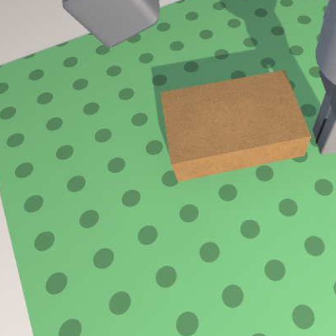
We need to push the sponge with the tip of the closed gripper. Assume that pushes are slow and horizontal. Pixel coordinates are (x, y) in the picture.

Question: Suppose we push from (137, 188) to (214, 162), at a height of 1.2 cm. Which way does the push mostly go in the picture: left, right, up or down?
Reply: right

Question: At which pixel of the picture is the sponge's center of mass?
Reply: (232, 124)

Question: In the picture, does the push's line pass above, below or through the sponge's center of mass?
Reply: Below it

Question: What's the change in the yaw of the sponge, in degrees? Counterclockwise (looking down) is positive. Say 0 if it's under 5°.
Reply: 14
